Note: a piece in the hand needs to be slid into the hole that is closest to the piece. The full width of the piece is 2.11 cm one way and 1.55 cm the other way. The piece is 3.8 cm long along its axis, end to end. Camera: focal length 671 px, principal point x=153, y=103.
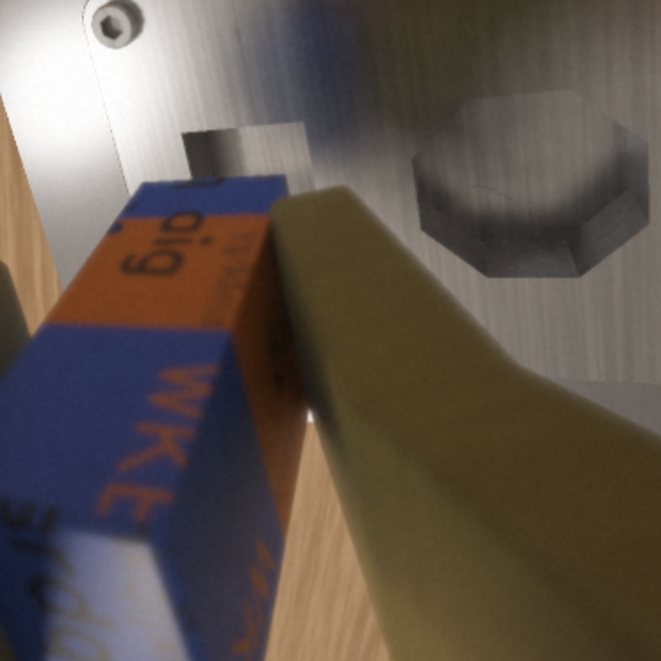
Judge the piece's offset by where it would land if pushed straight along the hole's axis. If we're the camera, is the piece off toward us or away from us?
toward us

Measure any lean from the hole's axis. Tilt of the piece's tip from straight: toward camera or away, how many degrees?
Toward, 3°

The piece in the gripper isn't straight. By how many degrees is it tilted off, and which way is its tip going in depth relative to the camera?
3°, tip toward the camera

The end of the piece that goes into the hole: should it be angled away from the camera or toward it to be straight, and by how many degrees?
Away from the camera, 3°
